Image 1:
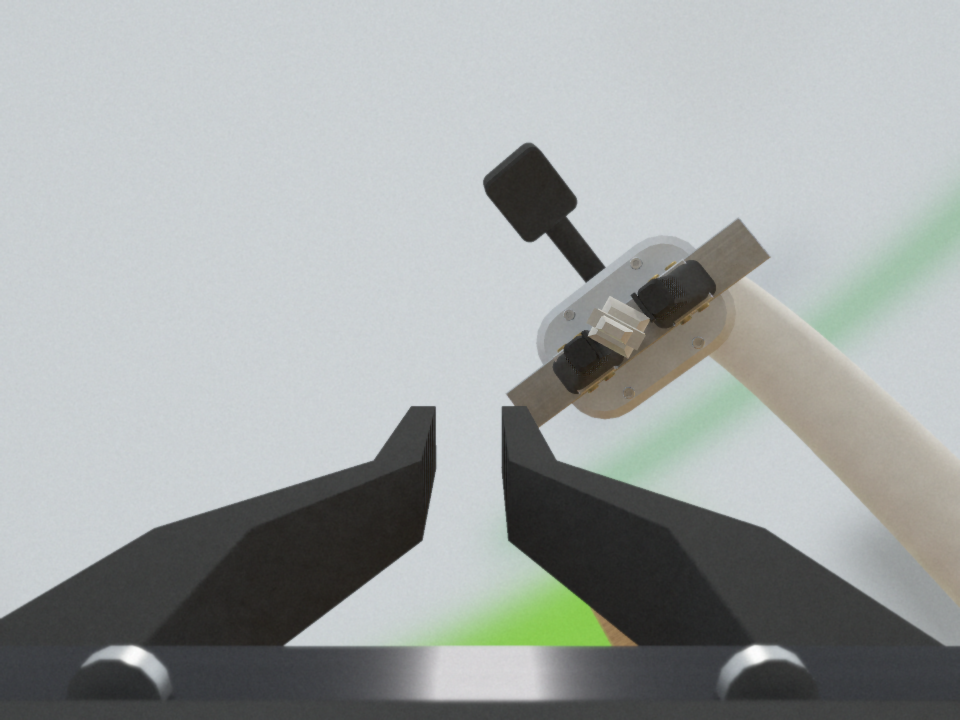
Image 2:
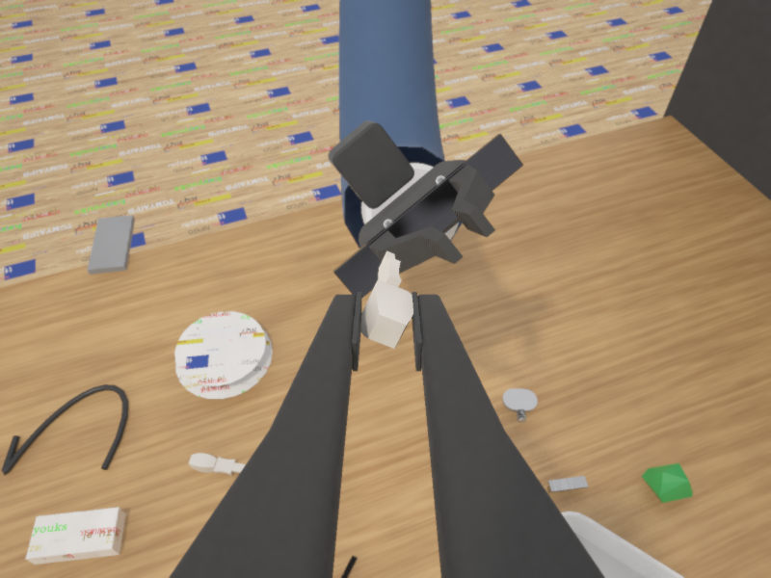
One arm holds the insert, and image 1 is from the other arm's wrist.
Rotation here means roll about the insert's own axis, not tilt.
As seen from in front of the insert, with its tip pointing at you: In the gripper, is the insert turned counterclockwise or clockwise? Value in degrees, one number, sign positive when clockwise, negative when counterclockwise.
-24
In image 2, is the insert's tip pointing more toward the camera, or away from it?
Away
